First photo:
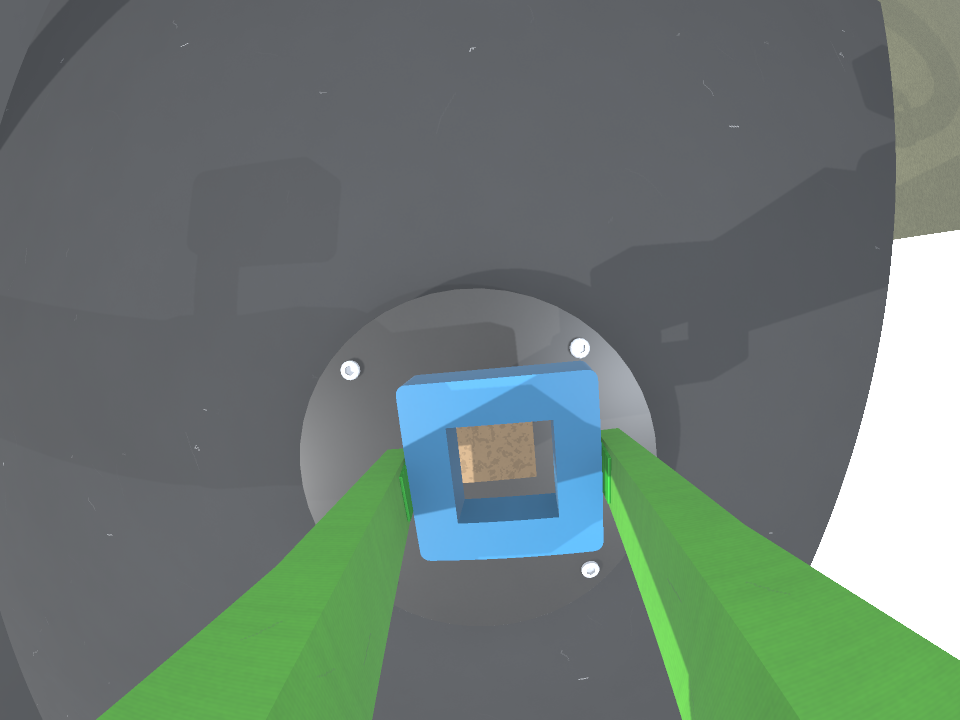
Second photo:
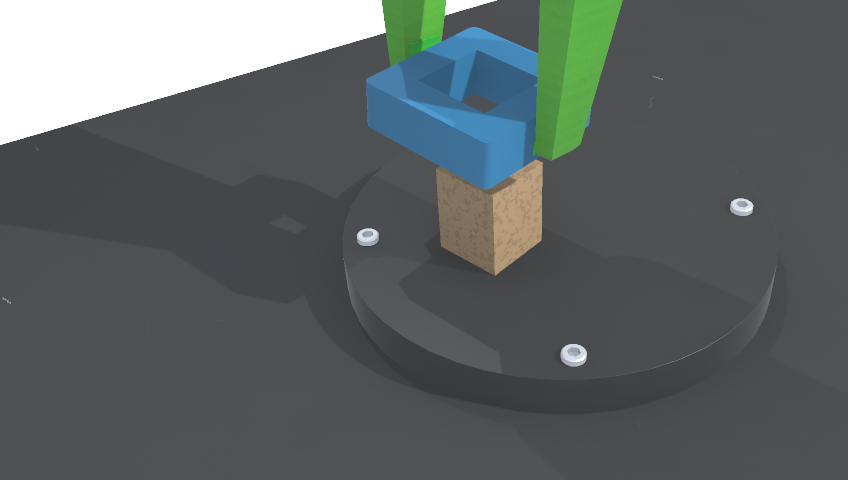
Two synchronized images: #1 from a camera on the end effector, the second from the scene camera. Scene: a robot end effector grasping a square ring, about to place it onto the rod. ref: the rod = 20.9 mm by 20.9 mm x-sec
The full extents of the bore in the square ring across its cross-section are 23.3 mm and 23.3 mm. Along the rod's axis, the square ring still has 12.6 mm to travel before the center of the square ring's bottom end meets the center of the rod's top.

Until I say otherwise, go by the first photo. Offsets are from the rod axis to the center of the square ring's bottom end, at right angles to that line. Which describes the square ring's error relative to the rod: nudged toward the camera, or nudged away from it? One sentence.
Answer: It's nudged toward the camera.

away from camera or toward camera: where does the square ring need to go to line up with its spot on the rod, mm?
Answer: away from camera, 1.1 mm

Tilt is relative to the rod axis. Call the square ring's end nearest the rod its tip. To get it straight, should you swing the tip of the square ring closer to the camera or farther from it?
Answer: farther

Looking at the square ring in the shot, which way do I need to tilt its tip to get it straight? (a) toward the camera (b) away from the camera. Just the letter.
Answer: b

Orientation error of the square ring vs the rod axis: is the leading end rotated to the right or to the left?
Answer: Right
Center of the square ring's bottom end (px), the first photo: (505, 454)
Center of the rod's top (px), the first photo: (496, 444)
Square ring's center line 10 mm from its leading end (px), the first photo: (504, 468)
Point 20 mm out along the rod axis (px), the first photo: (496, 467)
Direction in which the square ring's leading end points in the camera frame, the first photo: [0.09, -0.14, 0.99]
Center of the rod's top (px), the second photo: (489, 165)
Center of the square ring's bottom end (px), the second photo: (478, 124)
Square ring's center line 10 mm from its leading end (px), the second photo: (479, 92)
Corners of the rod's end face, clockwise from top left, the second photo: (435, 168), (485, 136), (542, 162), (492, 196)
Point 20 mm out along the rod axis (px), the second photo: (487, 102)
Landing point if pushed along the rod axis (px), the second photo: (479, 163)
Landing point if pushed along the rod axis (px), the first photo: (505, 440)

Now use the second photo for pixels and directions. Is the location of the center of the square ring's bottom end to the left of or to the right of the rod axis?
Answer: Left
